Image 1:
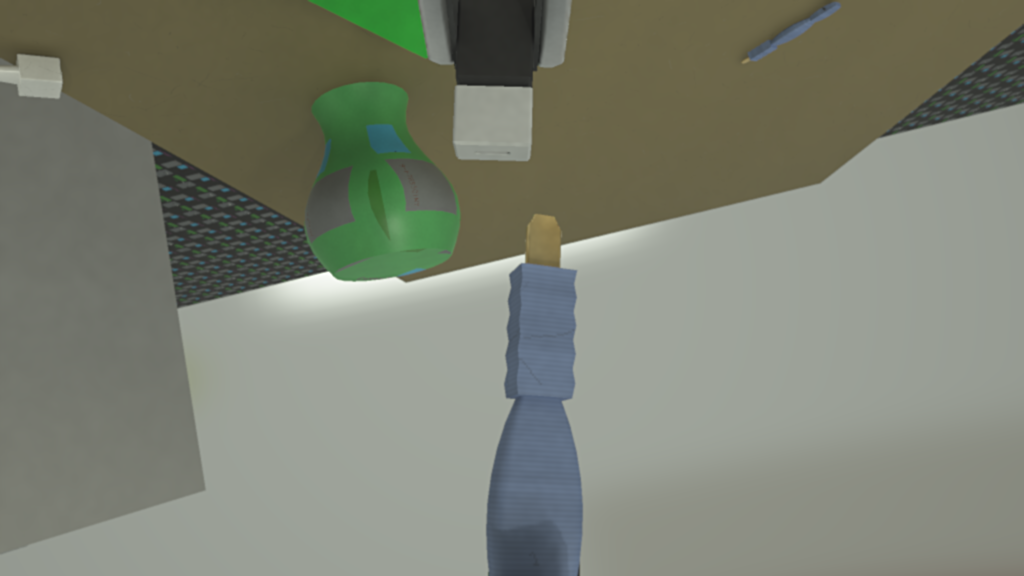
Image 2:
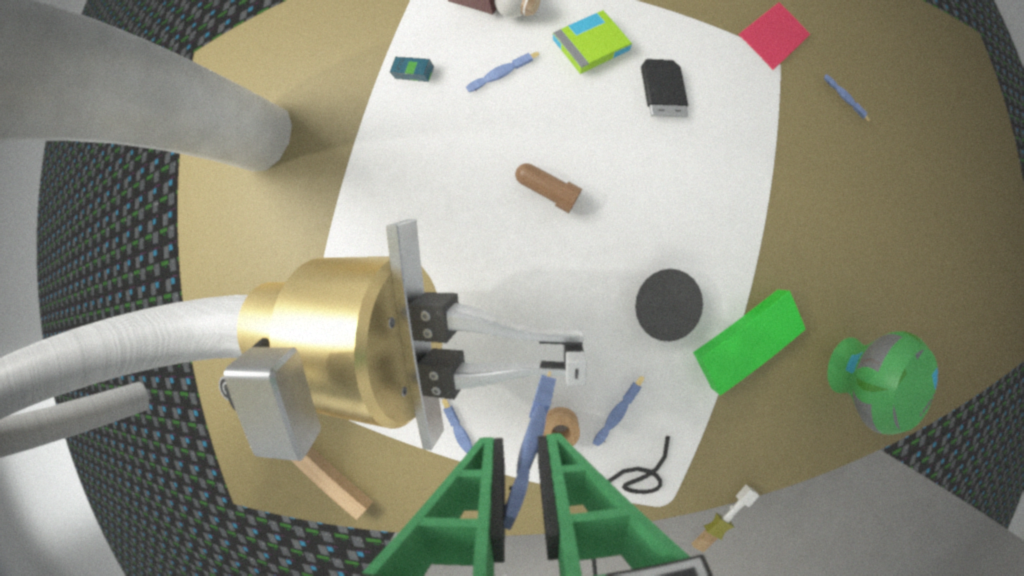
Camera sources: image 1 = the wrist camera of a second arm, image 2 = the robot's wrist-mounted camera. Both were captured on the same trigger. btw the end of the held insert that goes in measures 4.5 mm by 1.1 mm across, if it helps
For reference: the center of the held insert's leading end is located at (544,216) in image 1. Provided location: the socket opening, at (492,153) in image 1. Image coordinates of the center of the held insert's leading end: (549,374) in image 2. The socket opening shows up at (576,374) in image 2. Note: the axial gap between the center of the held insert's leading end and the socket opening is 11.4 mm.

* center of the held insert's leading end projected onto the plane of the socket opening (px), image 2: (548,358)

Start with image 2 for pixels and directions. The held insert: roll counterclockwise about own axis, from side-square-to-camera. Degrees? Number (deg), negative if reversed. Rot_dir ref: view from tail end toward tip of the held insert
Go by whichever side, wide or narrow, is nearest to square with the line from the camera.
-4
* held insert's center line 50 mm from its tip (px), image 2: (521,476)
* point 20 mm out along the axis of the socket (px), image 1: (488,292)
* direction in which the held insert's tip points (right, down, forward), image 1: [0.04, -0.96, 0.27]

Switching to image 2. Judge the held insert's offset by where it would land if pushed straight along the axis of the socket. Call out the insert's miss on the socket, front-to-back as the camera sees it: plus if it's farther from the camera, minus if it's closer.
-8 mm

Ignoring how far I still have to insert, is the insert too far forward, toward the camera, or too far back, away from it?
It's too far forward.

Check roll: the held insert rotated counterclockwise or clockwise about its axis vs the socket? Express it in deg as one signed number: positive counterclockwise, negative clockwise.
-17

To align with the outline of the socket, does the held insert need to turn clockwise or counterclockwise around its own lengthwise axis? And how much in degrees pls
counterclockwise, 17°
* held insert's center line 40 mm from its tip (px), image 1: (533,558)

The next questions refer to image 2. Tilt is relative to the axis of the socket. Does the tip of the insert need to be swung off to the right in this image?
No.
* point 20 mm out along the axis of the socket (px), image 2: (582,403)

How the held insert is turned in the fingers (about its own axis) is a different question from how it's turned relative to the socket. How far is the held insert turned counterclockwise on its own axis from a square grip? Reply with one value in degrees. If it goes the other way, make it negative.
-16
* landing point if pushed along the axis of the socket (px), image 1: (546,127)
